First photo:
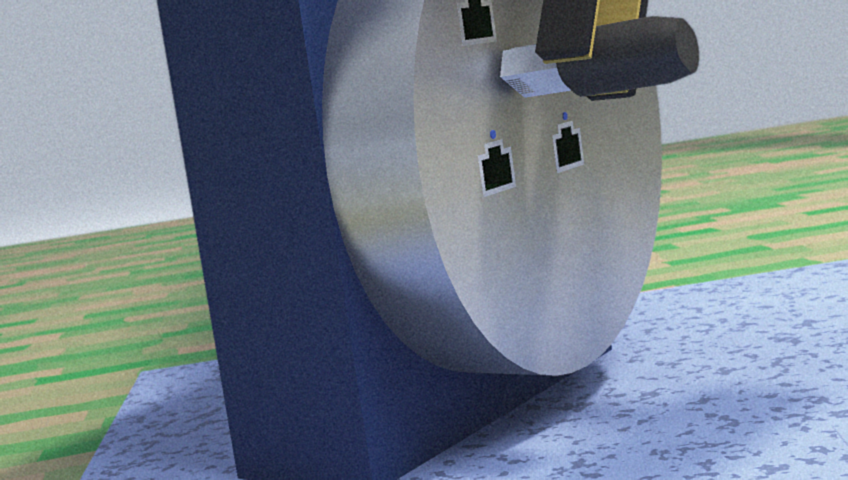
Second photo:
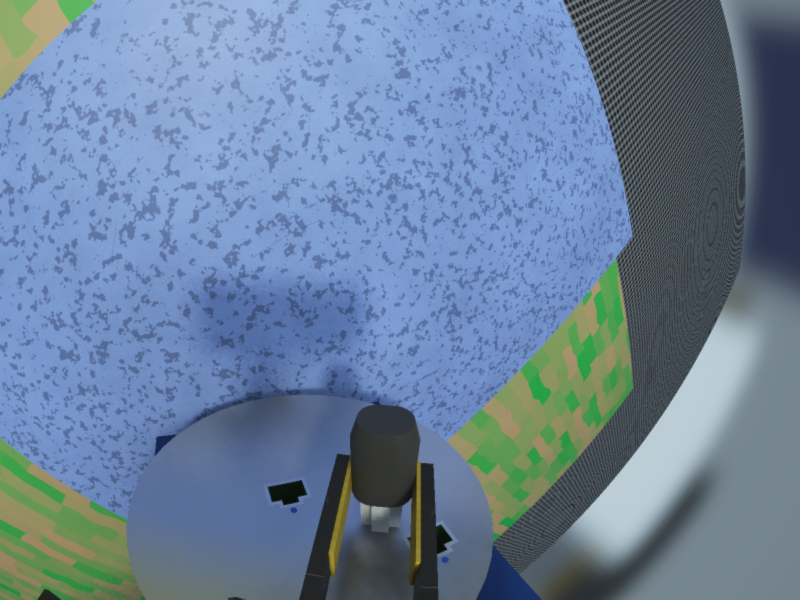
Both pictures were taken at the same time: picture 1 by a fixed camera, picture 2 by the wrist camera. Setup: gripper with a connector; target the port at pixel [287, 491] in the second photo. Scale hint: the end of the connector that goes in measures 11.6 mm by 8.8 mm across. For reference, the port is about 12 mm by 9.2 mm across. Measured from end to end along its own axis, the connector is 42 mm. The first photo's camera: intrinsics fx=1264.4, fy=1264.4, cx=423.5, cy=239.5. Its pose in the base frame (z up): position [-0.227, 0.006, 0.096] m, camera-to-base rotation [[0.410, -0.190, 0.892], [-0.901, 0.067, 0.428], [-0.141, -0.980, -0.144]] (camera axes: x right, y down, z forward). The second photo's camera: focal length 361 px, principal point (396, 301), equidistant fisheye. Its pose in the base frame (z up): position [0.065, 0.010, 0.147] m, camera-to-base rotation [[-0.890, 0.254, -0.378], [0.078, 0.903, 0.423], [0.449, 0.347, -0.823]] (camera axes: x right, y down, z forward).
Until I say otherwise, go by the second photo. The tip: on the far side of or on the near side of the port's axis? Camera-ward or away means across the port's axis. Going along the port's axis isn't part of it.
Near side

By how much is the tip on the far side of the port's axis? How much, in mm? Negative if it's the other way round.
-13.0

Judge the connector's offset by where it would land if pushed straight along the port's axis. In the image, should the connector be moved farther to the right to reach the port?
No

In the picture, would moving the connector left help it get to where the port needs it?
Yes

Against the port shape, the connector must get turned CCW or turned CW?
CCW

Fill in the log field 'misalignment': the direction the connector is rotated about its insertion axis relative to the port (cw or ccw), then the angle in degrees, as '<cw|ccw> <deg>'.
cw 30

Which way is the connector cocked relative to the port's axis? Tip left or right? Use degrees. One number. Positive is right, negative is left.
2

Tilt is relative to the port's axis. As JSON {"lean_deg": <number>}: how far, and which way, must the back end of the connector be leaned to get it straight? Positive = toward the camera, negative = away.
{"lean_deg": -3}

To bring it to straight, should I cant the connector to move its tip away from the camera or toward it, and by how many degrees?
Tip toward the camera, 3°
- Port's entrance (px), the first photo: (568, 150)
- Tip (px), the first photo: (513, 74)
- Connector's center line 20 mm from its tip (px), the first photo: (591, 61)
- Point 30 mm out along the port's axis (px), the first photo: (680, 140)
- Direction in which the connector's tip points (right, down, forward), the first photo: [-0.84, 0.07, 0.54]
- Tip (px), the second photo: (381, 517)
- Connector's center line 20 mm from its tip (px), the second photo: (383, 479)
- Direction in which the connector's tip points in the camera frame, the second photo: [-0.05, 0.92, 0.40]
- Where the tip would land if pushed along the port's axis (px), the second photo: (381, 520)
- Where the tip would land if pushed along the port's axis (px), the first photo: (507, 75)
